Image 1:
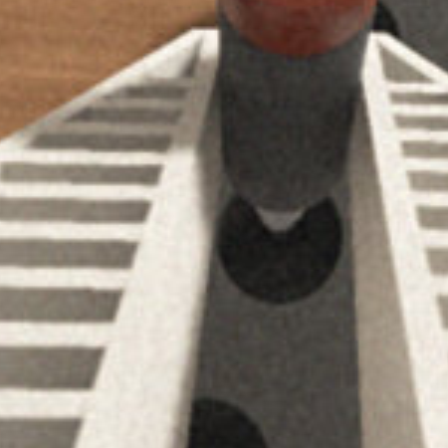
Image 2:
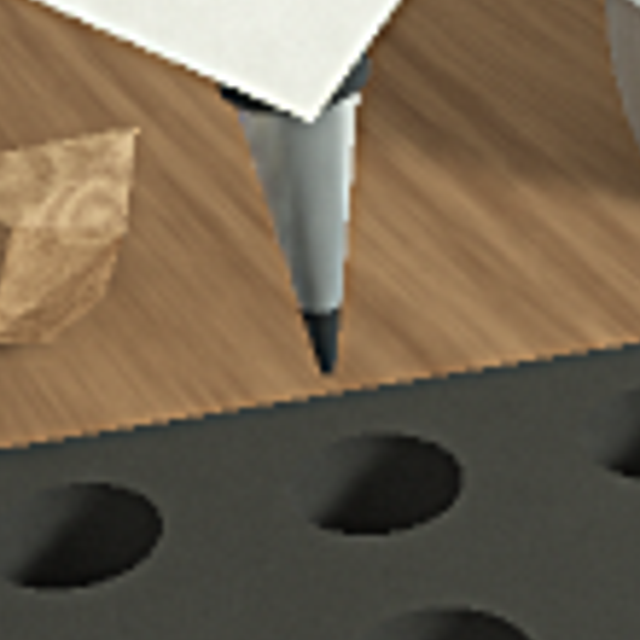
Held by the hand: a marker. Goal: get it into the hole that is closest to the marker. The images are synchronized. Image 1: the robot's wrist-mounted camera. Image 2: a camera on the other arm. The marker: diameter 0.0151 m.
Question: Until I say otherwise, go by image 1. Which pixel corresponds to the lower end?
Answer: [278, 231]

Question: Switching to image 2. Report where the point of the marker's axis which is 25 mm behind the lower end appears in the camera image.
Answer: [303, 158]

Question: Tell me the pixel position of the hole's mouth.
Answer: [374, 482]

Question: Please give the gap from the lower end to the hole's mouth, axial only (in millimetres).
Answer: 14.7 mm

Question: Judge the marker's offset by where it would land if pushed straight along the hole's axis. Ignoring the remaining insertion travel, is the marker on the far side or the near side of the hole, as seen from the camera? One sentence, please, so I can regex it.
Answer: It is on the near side.

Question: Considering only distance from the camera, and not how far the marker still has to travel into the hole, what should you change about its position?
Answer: Move it farther from the camera

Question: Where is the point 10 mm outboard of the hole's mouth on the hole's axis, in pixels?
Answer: [368, 400]

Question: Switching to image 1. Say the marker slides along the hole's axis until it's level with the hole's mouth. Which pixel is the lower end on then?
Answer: [277, 265]

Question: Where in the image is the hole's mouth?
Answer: [280, 235]

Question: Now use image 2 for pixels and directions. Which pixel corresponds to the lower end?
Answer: [328, 371]

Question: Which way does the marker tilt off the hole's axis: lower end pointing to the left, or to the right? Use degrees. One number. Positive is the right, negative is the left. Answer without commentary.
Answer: +2

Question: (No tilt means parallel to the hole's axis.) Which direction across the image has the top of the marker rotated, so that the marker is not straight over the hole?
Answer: Left

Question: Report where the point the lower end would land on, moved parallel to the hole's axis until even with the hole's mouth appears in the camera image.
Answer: [338, 494]

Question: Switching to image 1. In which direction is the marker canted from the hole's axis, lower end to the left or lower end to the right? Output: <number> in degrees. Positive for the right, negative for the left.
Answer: -1
